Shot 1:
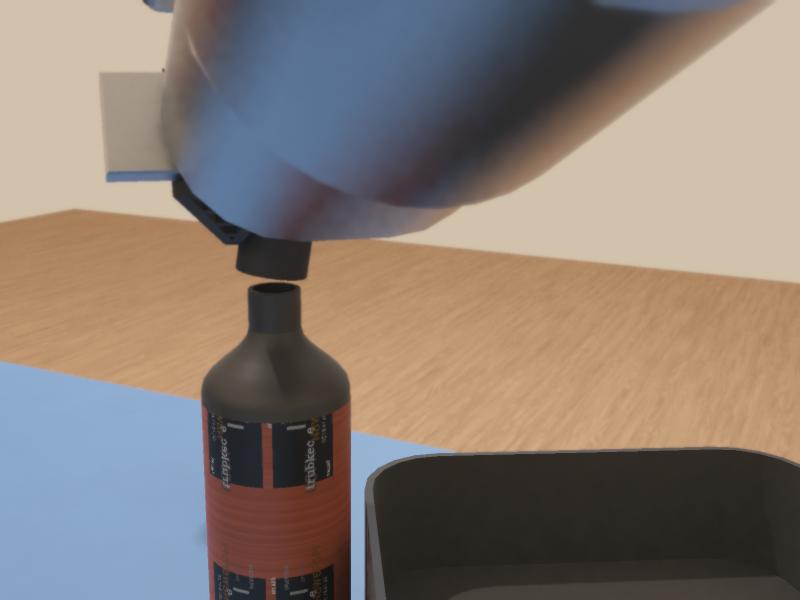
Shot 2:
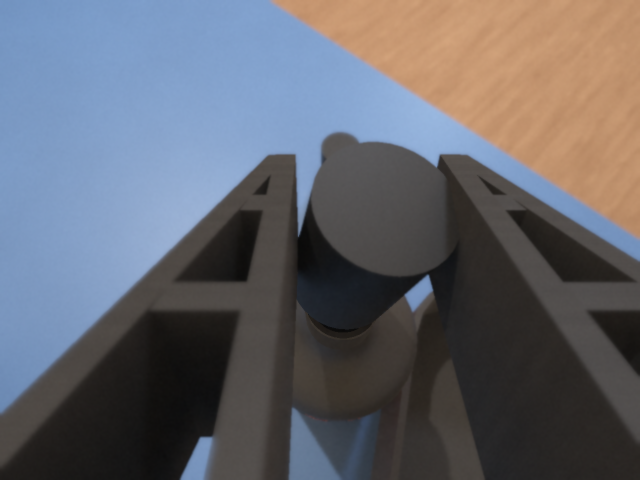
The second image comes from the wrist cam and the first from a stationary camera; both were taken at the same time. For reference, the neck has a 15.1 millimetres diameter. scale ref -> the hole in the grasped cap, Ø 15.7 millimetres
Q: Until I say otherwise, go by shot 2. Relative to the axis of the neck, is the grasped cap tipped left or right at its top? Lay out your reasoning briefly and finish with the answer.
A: Bottom at (342, 276)
20 mm back along its center line: (371, 230)
If it were straight, that would be at (349, 232)
The difference has a component of 20.8 px right
At about 6.74 px/mm, that's 20.8 / 6.74 = 3.1 mm
Its top leans asin(3.1 / 20) = 9° that way, so its bottom points left
Answer: right
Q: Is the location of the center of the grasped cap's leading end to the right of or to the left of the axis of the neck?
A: left
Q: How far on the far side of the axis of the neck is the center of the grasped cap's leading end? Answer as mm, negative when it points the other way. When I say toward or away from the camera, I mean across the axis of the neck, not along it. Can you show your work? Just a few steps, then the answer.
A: Shot 2: bottom at (342, 276), neck at (342, 301)
Shot 1: bottom at (271, 273), neck at (274, 287)
Let g be the gap along the axis, d the offset away from shot 2's camera, and s the offset to the right in shot 2
s ≈ -0.8 mm
In shot 2 it looks 4.6 mm out along the axis: 0.28 g + 0.96 d + 0.02 s = 4.6
In shot 1 it looks 4.2 mm out along the axis: 0.97 g + 0.24 d = 4.2
Solving: g = 3.4 mm, d = 3.8 mm
Answer: 3.8
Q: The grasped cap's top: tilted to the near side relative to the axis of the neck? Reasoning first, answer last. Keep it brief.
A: If it were straight, the grasped cap would be seen about 20° from end-on
It's seen about 24° from end-on
Its top leans 24 - 20 = 4° to the far side, so its bottom points to the near side
Answer: no
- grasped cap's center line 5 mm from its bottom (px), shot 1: (273, 256)
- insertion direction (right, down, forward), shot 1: [-0.01, 0.97, 0.25]
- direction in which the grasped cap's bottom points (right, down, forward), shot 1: [-0.16, 0.97, 0.17]
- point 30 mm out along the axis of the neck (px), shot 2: (354, 237)
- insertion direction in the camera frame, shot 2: [0.01, 0.44, 0.90]
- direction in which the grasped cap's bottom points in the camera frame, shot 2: [-0.15, 0.45, 0.88]
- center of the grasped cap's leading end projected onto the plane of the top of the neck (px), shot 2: (341, 282)
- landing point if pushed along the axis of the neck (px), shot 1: (271, 284)
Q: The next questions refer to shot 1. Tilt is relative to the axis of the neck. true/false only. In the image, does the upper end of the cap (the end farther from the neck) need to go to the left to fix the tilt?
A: true
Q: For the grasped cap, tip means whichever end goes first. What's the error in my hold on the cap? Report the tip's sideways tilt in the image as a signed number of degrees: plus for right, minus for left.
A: -9°
